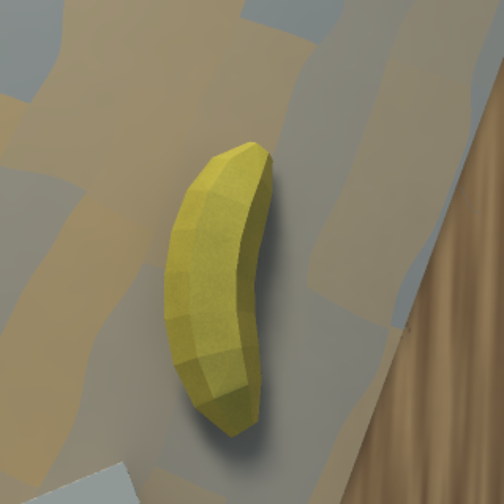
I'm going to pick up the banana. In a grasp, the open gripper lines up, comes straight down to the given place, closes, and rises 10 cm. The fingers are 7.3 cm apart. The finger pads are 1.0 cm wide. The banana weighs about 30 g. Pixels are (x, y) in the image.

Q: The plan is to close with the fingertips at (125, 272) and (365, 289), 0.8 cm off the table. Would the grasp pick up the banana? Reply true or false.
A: true
